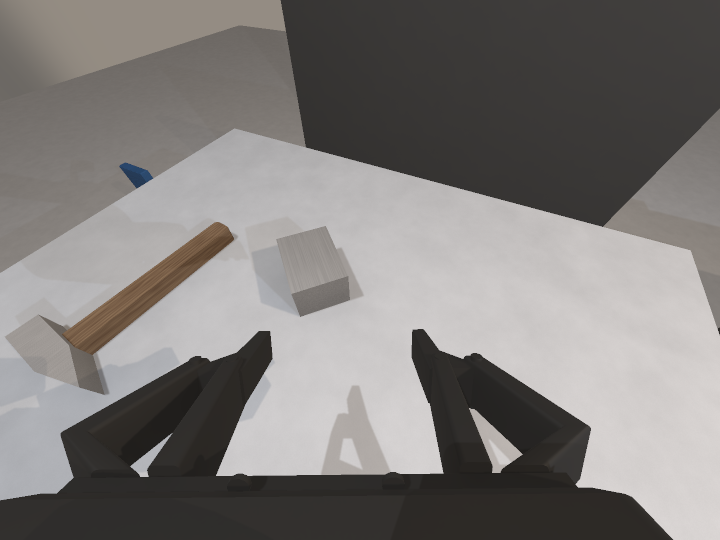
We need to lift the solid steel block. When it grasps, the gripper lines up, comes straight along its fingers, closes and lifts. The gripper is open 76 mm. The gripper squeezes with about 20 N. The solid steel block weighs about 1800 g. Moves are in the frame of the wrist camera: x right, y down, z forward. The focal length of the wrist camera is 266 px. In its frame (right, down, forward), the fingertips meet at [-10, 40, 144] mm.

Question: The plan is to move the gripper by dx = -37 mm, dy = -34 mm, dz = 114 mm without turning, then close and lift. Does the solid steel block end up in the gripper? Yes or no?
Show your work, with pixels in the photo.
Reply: Open fingertips: [272, 276] and [351, 275]
Their height above the table: 61 mm
Way in: clear.
Between the pads: nothing. They close 8 mm to the side of it.
Answer: No

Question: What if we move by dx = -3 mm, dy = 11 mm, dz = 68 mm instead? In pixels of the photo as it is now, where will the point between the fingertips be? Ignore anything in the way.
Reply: [344, 333]

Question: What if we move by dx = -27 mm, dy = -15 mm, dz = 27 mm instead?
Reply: [302, 308]

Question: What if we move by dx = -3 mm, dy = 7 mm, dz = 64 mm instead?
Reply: [343, 330]

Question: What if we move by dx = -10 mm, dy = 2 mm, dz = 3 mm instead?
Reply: [323, 345]

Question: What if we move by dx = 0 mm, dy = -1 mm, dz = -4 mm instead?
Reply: [340, 345]

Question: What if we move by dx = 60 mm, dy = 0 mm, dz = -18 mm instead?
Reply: [465, 355]

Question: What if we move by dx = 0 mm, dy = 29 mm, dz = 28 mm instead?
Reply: [344, 377]

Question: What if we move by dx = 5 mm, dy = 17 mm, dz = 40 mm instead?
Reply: [352, 352]
